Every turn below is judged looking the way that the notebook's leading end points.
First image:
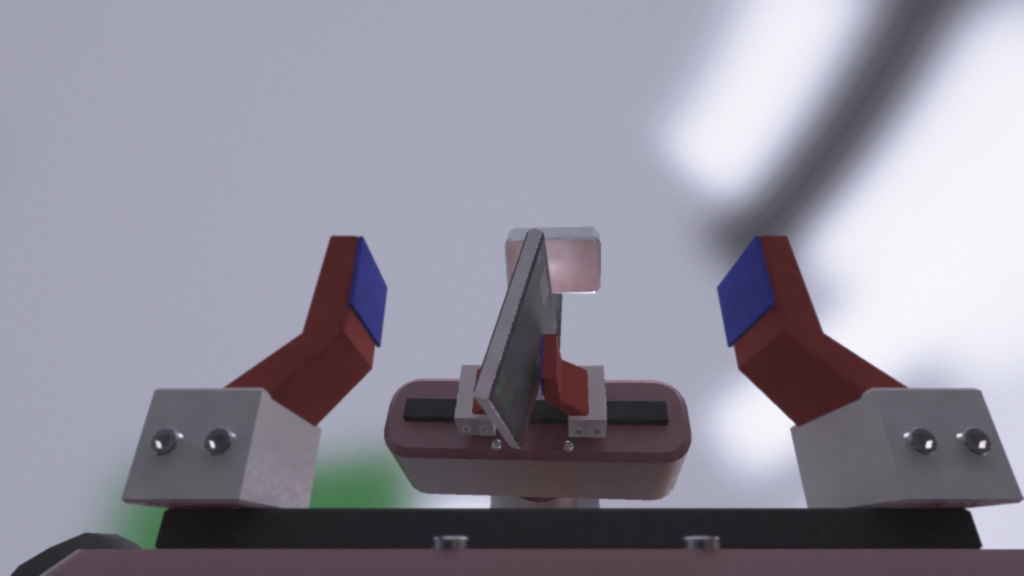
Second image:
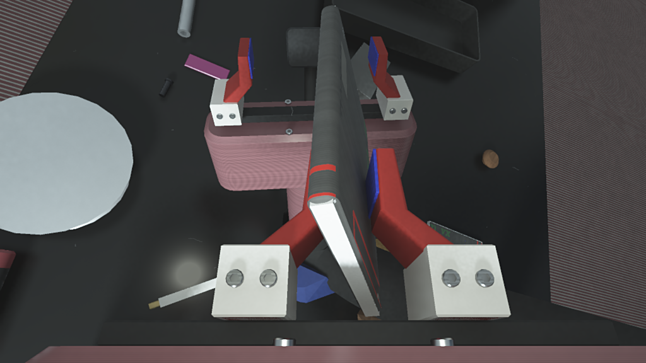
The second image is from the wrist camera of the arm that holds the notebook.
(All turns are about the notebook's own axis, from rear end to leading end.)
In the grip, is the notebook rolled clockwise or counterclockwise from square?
counterclockwise

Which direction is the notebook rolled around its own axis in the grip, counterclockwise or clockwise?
counterclockwise
